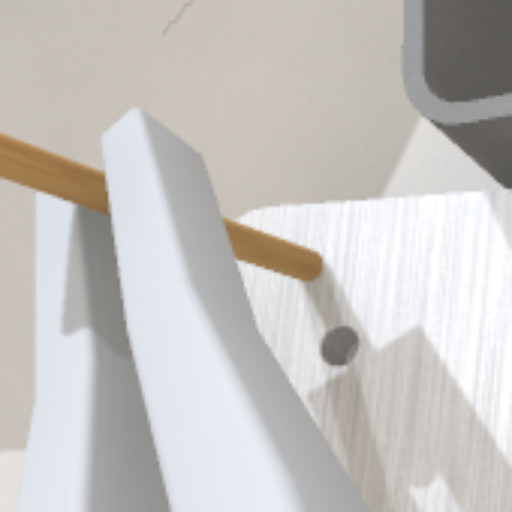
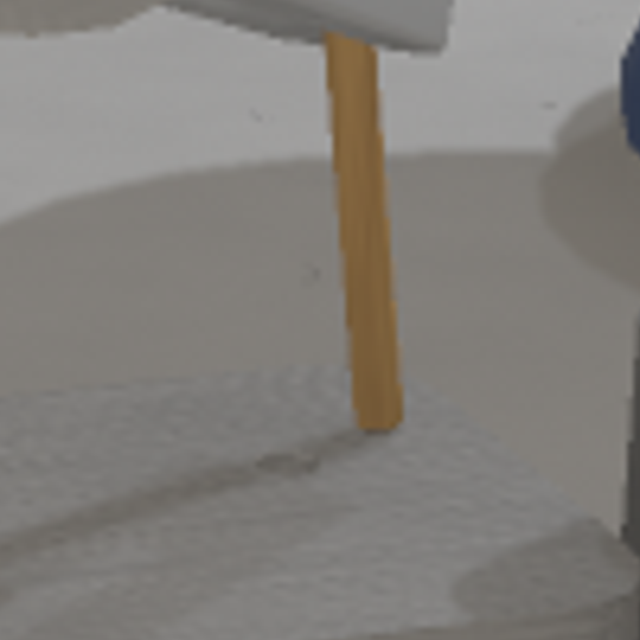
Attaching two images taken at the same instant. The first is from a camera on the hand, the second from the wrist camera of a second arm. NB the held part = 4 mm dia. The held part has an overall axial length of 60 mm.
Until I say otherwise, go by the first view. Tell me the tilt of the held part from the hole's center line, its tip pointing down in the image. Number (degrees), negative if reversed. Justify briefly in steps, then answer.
Tip at (310, 266)
50 mm back along its center line: (45, 171)
If it were straight, that would be at (71, 116)
The difference has a component of 60.5 px down in the image
At about 10.17 px/mm, that's 60.5 / 10.17 = 5.9 mm
Its rear end leans asin(5.9 / 50) = 7° that way, so its tip points up in the image
=> -7

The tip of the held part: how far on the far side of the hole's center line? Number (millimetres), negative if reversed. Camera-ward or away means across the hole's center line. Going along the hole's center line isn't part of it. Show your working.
The first view: tip at (310, 266), hole at (339, 345)
The second view: tip at (379, 424), hole at (287, 463)
Let g be the gap along the axis, d the offset away from the first view's camera, and s the offset downward in the first view
s ≈ -6.5 mm
In the first view it looks 7.9 mm out along the axis: 0.51 g + 0.86 d + 0.03 s = 7.9
In the second view it looks 3.4 mm out along the axis: 0.93 g + 0.36 d + 0.03 s = 3.4
Solving: g = 0.3 mm, d = 9.2 mm
=> 9.2
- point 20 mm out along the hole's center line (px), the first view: (256, 300)
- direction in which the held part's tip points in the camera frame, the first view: [0.64, 0.36, 0.68]
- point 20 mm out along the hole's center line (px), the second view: (297, 221)
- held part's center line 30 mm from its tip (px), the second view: (351, 68)
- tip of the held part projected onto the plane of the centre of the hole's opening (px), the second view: (379, 428)
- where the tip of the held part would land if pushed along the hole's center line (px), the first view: (311, 267)
